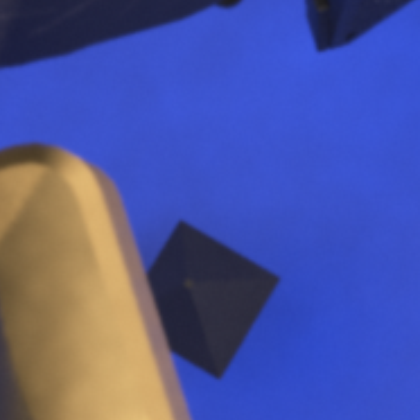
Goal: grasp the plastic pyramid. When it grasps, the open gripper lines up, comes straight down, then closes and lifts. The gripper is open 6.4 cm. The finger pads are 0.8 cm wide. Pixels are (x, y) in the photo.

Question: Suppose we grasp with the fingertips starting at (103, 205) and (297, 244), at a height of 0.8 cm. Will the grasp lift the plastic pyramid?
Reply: No.
